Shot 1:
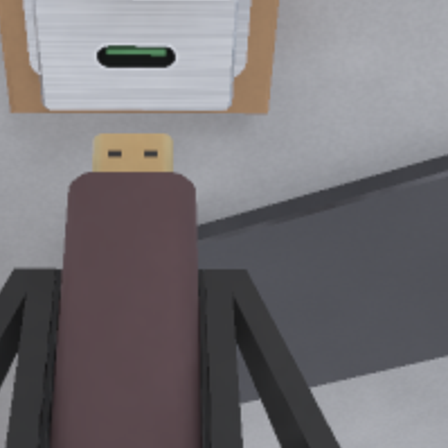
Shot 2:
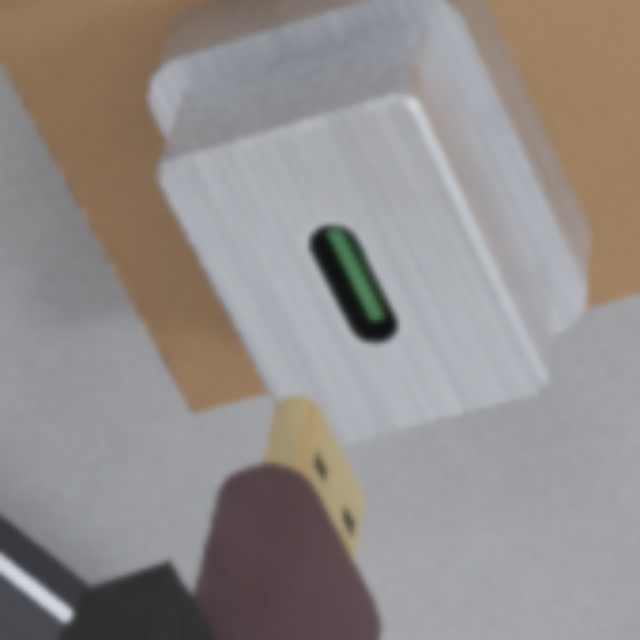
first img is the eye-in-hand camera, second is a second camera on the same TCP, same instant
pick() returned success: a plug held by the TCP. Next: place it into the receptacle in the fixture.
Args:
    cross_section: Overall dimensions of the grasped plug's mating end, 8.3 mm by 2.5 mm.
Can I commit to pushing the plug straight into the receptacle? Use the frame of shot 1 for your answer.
Yes. It's lined up and straight, so guide it straight in.
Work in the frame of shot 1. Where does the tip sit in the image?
(133, 140)
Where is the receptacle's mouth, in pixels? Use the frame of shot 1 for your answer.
(136, 56)
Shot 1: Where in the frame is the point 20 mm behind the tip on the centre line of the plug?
(129, 288)
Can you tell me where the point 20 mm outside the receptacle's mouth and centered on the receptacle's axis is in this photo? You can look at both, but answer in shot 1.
(133, 184)
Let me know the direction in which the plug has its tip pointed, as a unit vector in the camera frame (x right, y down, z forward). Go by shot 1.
[0.00, -0.77, 0.64]
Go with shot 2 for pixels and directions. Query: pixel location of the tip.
(321, 452)
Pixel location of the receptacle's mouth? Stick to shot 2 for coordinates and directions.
(354, 284)
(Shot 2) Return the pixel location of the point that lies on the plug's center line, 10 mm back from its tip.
(292, 603)
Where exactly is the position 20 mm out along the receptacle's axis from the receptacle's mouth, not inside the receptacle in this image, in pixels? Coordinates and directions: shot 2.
(305, 548)
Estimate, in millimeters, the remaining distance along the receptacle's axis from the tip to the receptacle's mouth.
14 mm
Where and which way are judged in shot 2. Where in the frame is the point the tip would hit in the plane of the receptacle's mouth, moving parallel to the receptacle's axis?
(352, 283)
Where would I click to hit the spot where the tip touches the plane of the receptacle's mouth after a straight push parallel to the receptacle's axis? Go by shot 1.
(135, 57)
